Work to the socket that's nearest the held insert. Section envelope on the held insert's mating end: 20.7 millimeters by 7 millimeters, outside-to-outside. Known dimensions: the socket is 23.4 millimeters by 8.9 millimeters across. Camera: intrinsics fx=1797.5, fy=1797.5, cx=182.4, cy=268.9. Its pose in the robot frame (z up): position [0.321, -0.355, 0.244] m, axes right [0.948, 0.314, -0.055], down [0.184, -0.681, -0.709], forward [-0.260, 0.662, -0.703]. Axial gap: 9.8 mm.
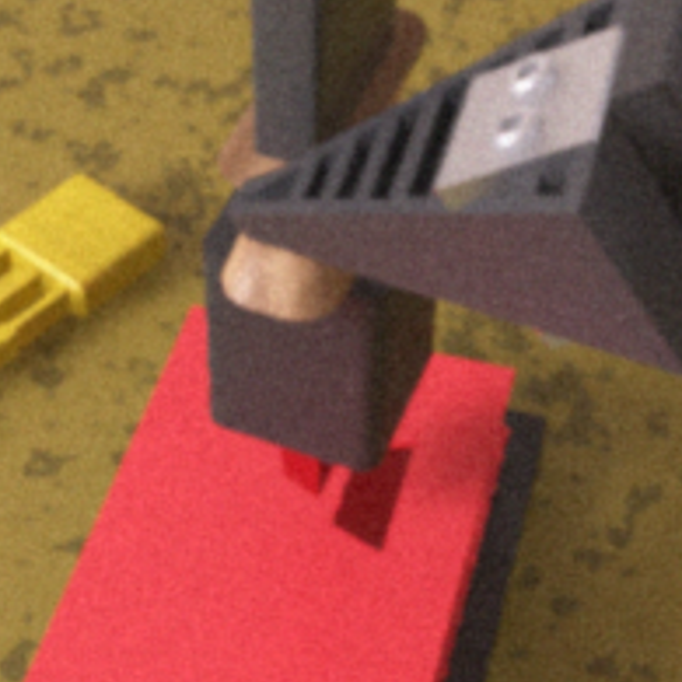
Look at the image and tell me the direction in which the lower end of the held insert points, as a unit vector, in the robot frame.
[-0.01, 0.00, -1.00]
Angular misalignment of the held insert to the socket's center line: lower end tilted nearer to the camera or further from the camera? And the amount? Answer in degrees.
0°
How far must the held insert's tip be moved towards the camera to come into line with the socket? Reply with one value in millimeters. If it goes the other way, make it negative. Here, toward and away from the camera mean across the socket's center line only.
0.4
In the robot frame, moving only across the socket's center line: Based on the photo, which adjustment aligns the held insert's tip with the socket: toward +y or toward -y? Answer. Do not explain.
+y
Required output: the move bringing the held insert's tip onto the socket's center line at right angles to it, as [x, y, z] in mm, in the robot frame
[7.8, 1.5, 0.0]
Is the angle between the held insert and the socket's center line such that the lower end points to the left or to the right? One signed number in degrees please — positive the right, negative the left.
-1
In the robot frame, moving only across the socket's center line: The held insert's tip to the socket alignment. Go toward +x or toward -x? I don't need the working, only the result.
+x
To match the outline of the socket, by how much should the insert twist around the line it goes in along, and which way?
Anticlockwise, 6°.
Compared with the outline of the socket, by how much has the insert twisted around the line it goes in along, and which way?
Clockwise, 6°.
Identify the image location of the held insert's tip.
[321, 446]
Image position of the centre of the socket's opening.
[372, 489]
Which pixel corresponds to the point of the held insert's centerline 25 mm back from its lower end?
[323, 335]
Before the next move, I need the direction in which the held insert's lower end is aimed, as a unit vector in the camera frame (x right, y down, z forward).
[0.05, 0.71, 0.71]
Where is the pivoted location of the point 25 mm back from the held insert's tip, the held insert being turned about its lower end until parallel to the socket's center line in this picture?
[321, 335]
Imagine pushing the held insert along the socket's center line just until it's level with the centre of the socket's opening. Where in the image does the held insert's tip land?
[321, 485]
